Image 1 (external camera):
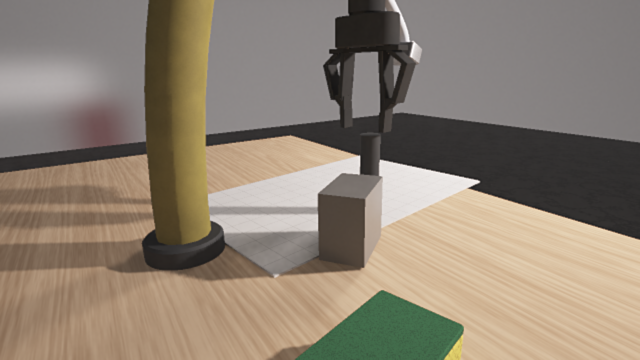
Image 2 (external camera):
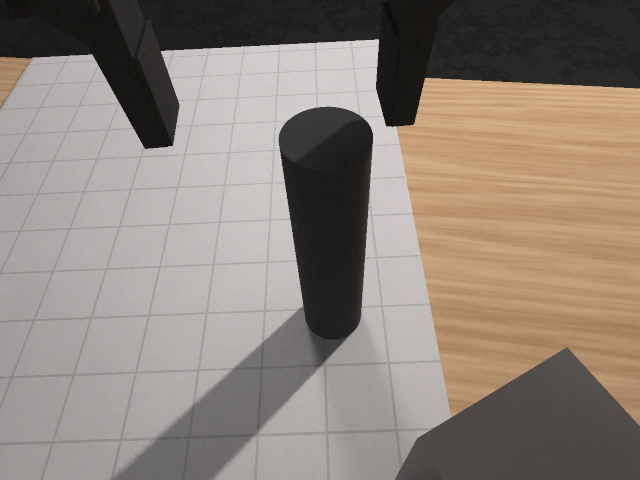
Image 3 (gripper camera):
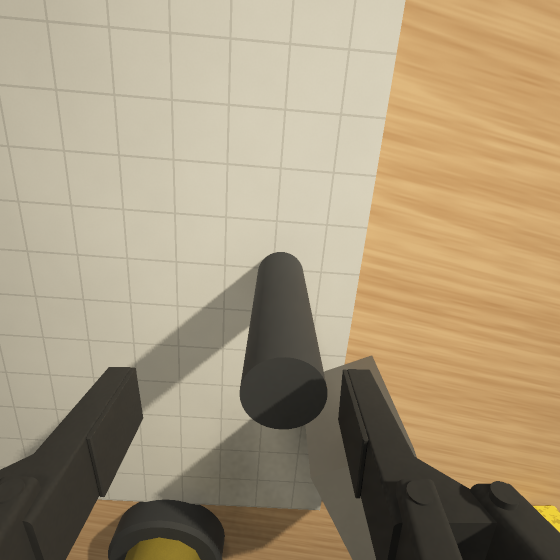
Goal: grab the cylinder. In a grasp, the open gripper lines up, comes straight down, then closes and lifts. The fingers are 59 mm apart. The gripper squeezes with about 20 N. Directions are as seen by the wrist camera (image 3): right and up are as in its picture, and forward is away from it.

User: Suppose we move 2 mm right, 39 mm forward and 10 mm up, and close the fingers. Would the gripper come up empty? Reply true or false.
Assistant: false
